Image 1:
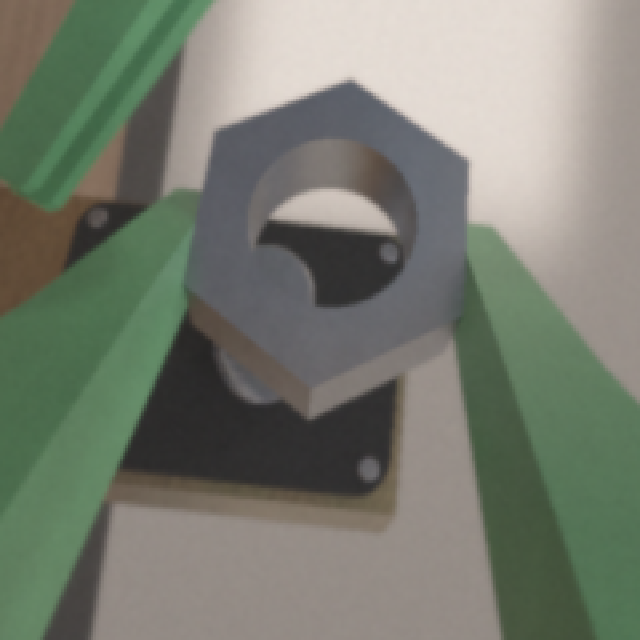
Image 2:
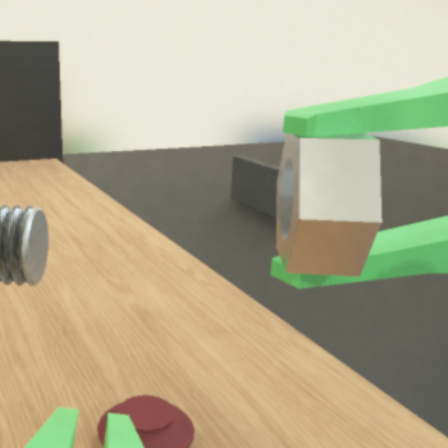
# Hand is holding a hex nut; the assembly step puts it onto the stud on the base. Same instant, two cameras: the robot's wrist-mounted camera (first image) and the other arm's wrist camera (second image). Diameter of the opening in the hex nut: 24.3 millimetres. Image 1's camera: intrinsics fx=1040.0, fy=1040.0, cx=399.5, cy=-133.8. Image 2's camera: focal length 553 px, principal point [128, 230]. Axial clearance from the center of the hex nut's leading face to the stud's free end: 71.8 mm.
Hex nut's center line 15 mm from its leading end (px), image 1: [331, 231]
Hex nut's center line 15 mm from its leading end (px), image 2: [339, 200]
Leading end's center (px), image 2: [286, 198]
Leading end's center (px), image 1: [328, 264]

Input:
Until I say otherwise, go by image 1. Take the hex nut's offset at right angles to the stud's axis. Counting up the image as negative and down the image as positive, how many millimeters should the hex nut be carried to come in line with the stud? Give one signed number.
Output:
-14.8 mm

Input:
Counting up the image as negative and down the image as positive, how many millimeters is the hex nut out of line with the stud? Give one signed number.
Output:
+14.8 mm
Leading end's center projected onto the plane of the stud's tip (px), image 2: [49, 190]
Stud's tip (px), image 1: [261, 296]

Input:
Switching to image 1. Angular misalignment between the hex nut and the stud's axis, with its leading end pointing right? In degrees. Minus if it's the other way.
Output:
0
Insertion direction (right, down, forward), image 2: [-0.99, -0.04, 0.12]

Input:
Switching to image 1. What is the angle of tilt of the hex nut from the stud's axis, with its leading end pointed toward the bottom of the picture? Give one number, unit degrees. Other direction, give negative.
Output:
0
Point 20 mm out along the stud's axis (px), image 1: [260, 268]
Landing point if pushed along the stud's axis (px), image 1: [314, 370]
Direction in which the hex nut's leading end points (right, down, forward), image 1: [-0.09, 0.62, 0.78]
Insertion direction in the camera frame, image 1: [-0.09, 0.61, 0.78]
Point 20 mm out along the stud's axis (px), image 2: [105, 249]
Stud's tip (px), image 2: [38, 246]

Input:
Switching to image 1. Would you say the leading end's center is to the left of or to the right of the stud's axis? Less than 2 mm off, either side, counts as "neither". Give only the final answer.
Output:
Right

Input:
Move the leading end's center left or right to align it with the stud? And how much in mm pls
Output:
Left, 12.4 mm
